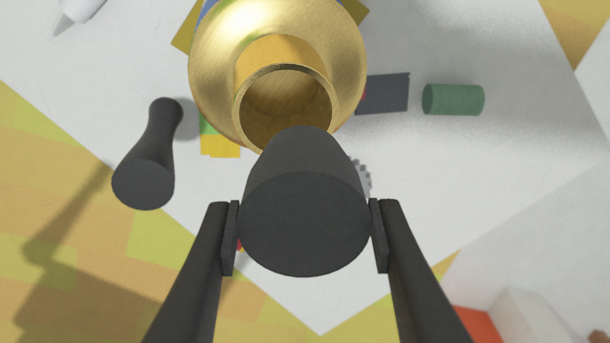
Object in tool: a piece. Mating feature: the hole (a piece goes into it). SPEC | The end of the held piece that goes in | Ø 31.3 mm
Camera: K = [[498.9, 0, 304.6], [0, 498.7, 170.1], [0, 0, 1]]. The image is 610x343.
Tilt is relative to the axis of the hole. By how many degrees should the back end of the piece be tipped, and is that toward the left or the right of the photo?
6°, toward the right.
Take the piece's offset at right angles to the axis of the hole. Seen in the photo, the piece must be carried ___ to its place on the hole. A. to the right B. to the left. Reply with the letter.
B
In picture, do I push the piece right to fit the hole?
No
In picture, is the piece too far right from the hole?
Yes
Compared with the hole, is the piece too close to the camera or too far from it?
Too far
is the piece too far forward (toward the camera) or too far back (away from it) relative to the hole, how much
too far back, 3.1 mm
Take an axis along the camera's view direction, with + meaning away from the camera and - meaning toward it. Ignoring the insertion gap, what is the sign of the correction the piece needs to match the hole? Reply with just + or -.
-
